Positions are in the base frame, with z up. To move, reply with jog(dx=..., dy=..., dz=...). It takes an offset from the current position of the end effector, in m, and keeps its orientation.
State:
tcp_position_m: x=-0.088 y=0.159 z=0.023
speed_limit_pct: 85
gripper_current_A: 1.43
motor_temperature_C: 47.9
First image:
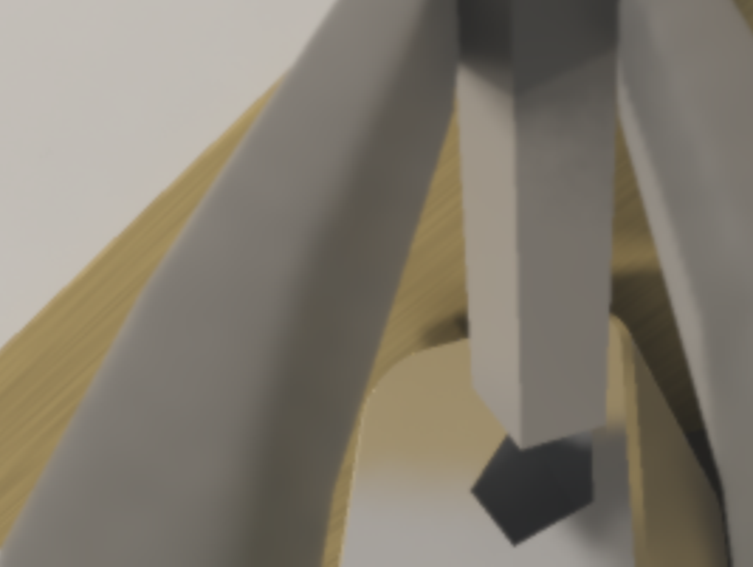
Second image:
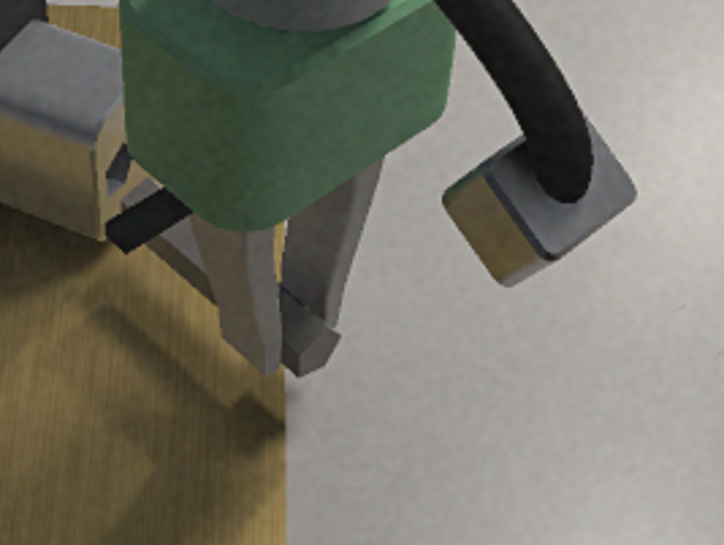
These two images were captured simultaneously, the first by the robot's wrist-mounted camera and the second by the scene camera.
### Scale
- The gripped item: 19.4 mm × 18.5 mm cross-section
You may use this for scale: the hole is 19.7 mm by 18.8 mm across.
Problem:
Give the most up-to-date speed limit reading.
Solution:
85%
